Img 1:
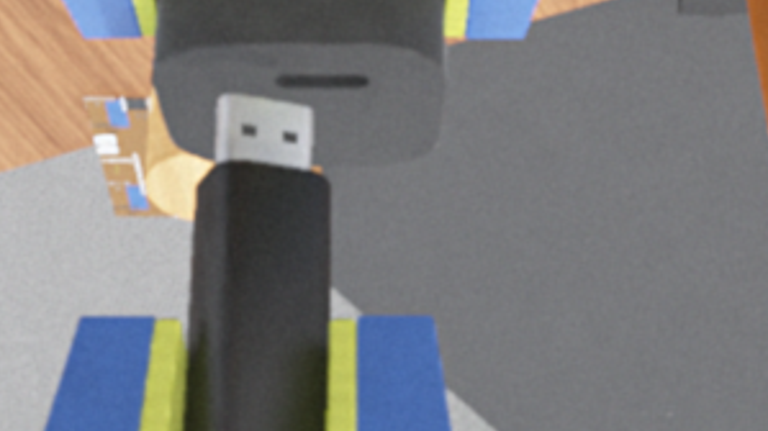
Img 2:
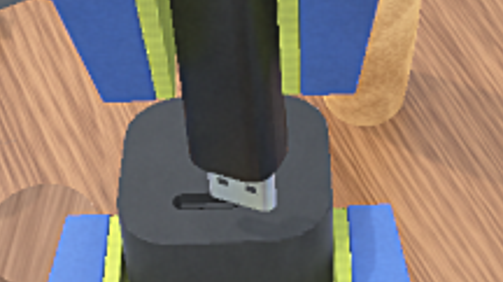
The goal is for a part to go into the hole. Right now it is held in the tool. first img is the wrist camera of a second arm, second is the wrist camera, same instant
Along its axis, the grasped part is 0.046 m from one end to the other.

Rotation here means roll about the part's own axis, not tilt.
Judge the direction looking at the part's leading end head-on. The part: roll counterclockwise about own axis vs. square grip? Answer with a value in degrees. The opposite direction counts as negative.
25
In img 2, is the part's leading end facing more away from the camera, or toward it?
away
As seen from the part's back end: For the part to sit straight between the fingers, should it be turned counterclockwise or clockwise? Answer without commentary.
counterclockwise
